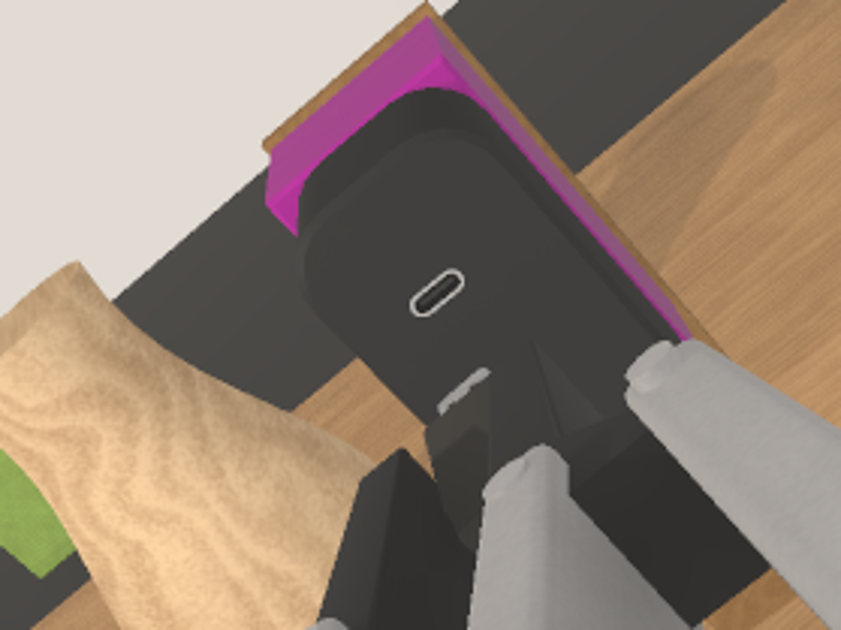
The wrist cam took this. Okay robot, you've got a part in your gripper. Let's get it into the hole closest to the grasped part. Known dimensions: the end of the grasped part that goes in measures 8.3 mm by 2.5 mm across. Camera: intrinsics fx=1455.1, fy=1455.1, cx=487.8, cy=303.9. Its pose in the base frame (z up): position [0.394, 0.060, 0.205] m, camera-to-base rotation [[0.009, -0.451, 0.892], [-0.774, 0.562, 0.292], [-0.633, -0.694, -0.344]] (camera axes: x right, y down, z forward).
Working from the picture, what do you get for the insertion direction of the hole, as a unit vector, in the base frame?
[0.99, 0.15, 0.00]
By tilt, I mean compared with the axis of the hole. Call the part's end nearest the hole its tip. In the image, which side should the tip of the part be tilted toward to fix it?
Right
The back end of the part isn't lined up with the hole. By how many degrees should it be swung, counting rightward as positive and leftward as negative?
-3°
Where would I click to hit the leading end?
x=465, y=391
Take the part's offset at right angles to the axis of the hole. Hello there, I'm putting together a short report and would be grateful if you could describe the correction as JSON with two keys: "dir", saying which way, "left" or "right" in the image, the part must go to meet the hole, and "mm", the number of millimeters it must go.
{"dir": "left", "mm": 1.0}
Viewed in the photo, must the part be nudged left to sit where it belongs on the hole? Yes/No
Yes
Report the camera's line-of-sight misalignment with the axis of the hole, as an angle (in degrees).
21°
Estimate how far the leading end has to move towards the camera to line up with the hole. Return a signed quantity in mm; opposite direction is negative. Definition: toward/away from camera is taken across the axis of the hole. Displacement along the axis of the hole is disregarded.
-3.2
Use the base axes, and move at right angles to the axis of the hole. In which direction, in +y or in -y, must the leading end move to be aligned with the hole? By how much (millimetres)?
+y, 2.4 mm
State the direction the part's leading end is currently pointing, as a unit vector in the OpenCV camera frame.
[-0.16, -0.36, 0.92]
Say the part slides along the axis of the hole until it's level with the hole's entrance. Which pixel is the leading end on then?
x=439, y=273
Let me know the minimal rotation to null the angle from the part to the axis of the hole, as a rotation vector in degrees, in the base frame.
[0, 2, -2]
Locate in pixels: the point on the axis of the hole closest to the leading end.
x=462, y=415
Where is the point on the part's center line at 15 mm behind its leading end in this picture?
x=483, y=444
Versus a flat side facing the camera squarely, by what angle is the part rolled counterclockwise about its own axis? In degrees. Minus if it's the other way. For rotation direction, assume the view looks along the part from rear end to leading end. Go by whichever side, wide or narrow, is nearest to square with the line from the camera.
24
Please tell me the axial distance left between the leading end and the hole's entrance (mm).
43.5 mm
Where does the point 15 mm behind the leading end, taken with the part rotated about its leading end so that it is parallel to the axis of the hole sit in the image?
x=477, y=445
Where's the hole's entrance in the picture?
x=437, y=293
